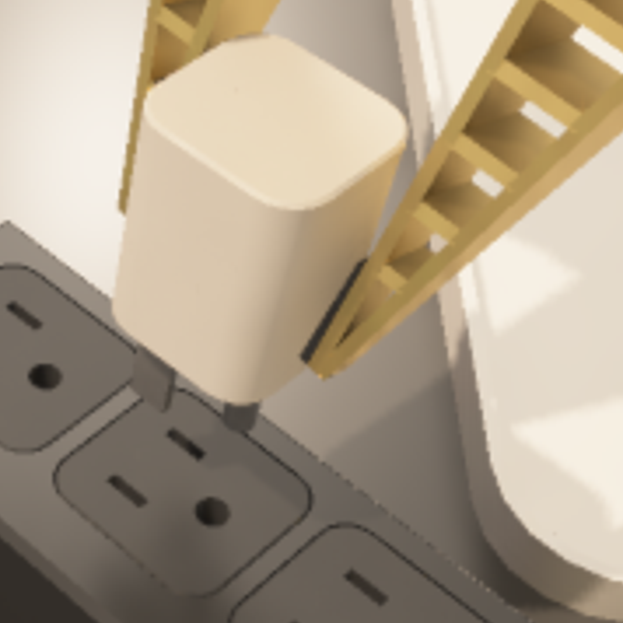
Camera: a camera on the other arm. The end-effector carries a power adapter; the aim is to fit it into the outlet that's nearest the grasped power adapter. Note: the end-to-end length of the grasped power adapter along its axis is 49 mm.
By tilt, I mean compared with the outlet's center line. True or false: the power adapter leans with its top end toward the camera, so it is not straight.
False
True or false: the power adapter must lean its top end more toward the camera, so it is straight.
True
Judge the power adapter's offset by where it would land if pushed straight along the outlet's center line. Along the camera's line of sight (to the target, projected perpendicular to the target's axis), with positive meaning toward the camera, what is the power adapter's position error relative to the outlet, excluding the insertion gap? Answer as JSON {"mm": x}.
{"mm": -5.1}
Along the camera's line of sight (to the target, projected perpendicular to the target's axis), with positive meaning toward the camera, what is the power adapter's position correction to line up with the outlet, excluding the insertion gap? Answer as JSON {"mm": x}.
{"mm": 5.1}
